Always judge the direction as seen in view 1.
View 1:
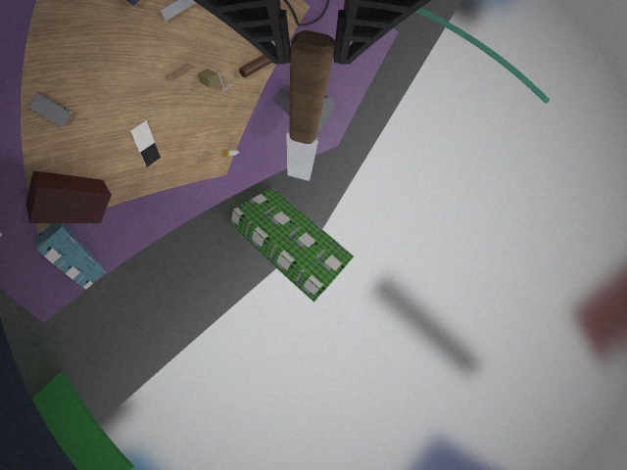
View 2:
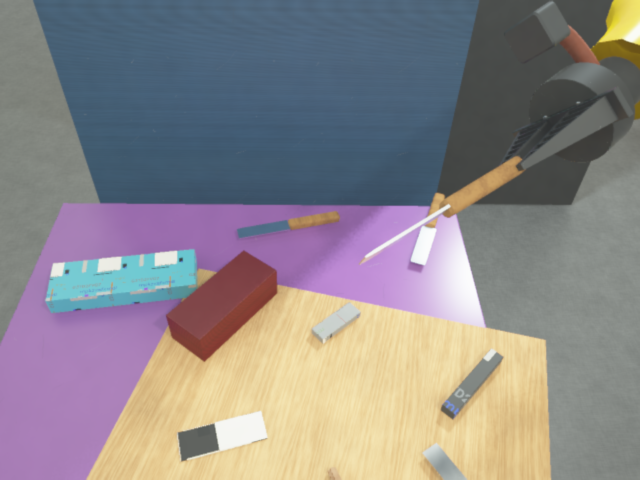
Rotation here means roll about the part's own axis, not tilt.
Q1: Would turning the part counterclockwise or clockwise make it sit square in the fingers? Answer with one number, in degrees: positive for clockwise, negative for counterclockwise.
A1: -15
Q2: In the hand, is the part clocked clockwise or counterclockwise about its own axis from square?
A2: clockwise
